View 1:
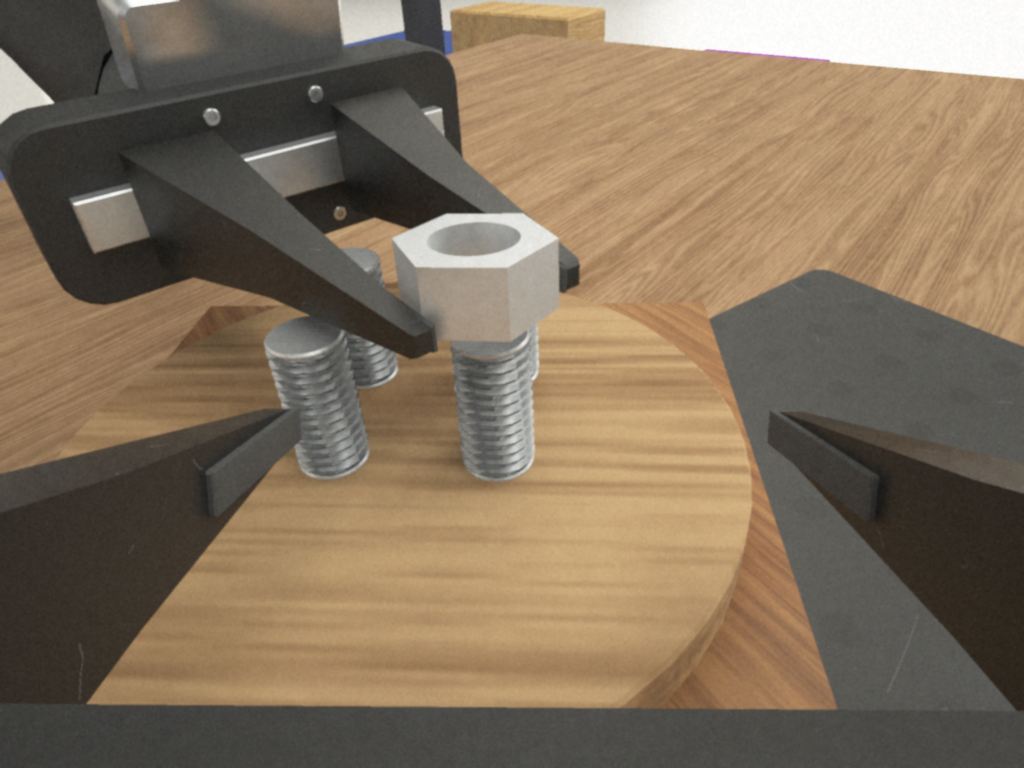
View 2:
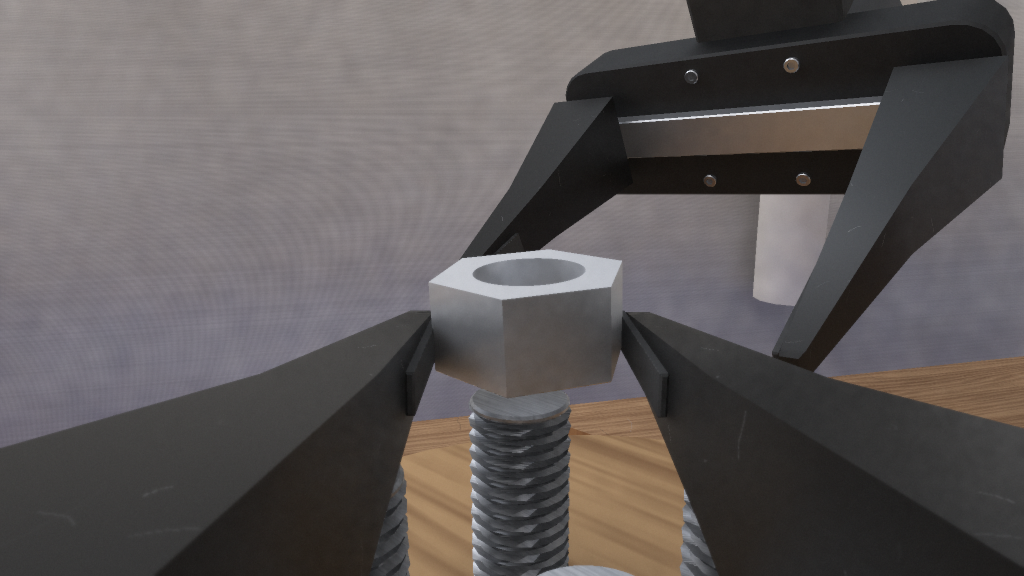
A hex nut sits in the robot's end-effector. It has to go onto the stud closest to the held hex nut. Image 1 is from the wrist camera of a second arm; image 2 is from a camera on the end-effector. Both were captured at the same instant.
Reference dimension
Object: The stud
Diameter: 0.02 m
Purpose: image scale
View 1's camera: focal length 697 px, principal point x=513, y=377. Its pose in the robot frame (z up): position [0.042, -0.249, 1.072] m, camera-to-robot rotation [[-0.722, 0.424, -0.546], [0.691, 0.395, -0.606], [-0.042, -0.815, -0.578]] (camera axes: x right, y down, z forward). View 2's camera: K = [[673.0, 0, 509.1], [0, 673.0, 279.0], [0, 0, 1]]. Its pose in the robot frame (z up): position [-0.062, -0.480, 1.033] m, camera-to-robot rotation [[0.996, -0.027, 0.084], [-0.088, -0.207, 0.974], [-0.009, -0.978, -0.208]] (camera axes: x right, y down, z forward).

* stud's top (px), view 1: x=489, y=333
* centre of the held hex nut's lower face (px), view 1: x=479, y=308
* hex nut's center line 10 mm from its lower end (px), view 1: x=476, y=268
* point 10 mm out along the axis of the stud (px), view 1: x=487, y=296
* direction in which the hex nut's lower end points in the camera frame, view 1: [0.04, 0.85, 0.53]
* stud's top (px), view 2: x=519, y=397
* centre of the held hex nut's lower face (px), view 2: x=532, y=358
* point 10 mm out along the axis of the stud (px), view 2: x=519, y=347
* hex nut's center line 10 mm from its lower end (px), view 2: x=530, y=307
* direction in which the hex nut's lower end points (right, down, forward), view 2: [0.04, 0.97, 0.25]
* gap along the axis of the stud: 7.9 mm
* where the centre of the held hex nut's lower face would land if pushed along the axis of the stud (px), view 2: x=532, y=397
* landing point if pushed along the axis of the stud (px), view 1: x=481, y=337
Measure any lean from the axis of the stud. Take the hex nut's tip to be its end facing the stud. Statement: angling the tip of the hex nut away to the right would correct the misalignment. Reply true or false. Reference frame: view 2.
false
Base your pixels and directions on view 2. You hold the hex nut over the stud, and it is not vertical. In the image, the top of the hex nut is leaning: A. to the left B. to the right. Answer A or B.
A
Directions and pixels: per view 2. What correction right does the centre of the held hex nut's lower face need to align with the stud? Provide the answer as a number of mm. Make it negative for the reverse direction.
-2.4
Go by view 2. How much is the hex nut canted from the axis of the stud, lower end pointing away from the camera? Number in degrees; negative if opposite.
3
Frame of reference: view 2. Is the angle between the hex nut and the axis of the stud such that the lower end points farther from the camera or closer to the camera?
farther
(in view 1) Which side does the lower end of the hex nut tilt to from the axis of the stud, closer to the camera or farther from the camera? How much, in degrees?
3° closer
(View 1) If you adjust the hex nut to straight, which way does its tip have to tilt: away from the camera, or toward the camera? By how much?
Away from the camera, 3 degrees
